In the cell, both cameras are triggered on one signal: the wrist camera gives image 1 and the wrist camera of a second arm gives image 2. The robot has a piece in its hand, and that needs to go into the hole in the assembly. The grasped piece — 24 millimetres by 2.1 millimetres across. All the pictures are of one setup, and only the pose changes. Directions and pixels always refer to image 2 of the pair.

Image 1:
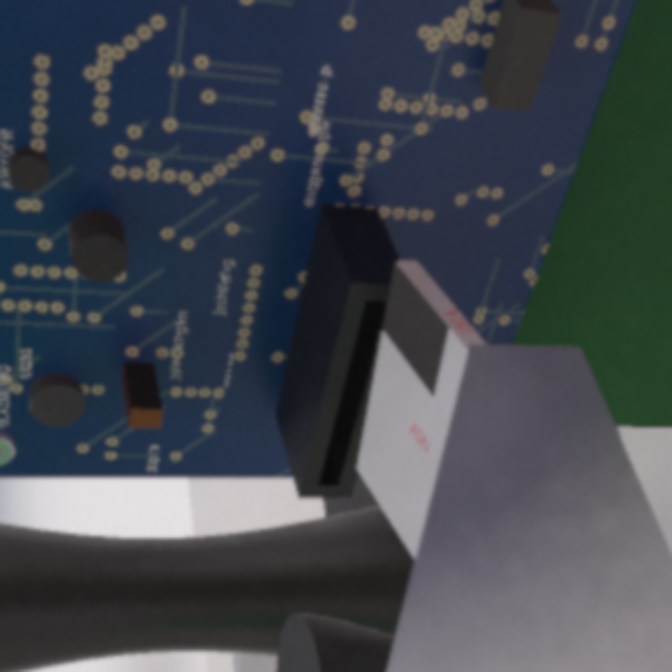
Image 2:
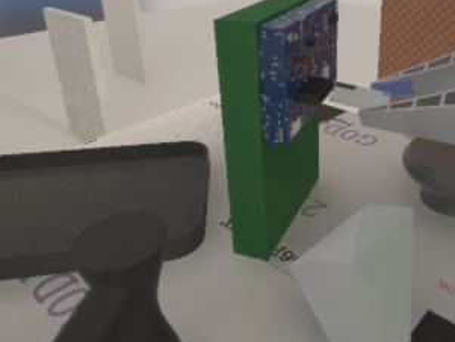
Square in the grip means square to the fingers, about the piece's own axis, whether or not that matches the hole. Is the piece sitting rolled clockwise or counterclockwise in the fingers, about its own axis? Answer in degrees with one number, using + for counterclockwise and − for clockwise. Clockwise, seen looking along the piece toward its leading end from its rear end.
-12.9

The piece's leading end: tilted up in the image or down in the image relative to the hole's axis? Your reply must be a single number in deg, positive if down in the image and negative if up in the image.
-6.1

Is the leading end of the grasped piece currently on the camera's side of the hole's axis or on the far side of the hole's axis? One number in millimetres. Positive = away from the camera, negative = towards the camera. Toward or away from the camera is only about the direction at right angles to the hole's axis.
6.0
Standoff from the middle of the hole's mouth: 2.4 mm

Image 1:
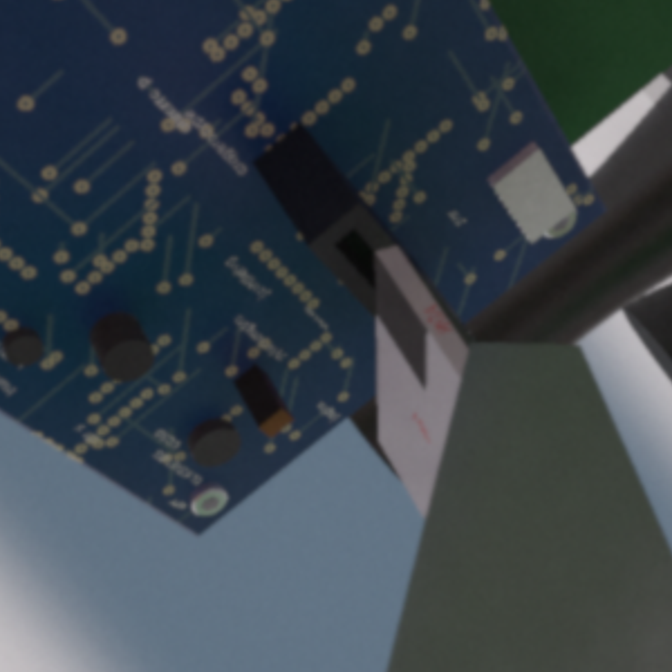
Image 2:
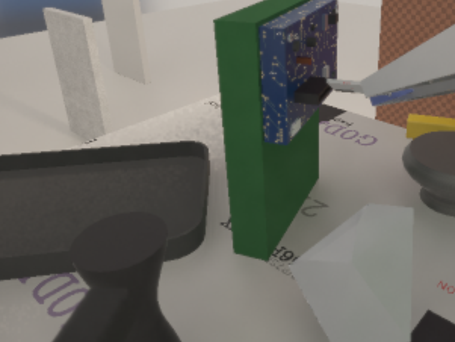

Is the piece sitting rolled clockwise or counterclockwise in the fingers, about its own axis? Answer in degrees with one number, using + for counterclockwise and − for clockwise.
0.0

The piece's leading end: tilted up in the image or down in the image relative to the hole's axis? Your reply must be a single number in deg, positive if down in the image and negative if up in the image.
1.9

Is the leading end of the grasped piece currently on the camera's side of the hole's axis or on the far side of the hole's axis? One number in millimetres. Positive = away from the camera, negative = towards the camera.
-1.3
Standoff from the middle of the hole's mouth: 3.0 mm

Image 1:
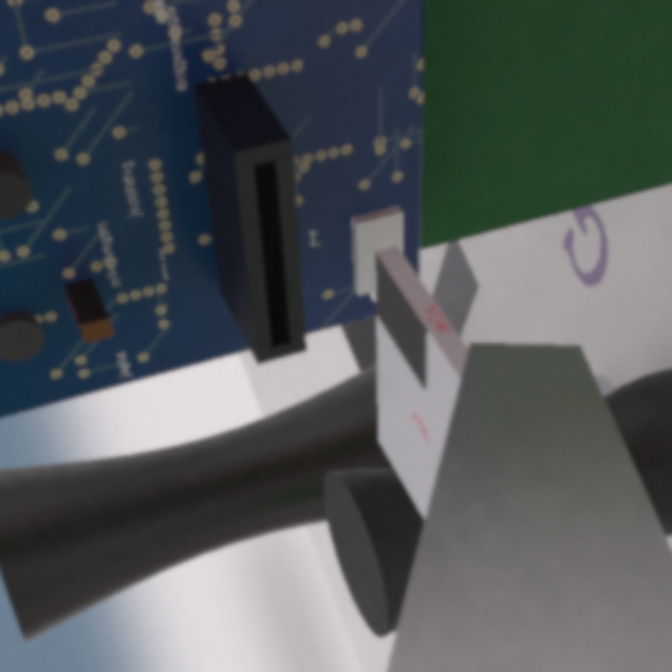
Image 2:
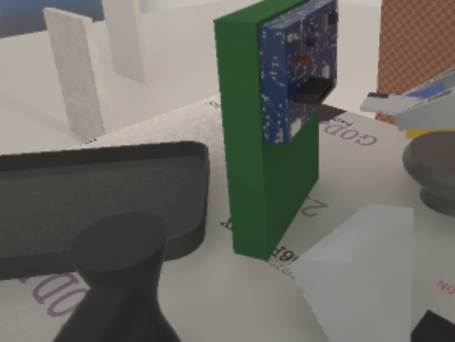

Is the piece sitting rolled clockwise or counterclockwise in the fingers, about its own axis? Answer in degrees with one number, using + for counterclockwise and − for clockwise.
0.0

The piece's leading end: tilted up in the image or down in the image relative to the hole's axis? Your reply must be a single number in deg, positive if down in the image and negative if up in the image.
0.0

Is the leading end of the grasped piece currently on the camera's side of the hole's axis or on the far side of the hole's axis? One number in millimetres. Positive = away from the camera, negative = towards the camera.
4.5
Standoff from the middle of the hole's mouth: 21.3 mm
